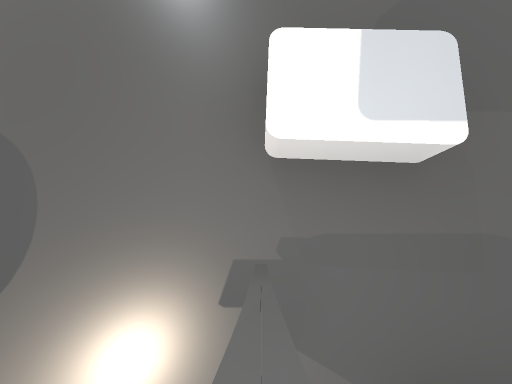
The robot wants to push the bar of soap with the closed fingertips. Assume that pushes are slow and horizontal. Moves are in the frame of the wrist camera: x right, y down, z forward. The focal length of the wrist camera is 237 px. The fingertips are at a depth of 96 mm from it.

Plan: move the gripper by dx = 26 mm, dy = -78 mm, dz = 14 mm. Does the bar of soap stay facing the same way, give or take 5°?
No.

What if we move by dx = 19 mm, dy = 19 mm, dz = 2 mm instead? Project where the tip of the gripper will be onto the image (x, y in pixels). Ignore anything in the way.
(306, 311)
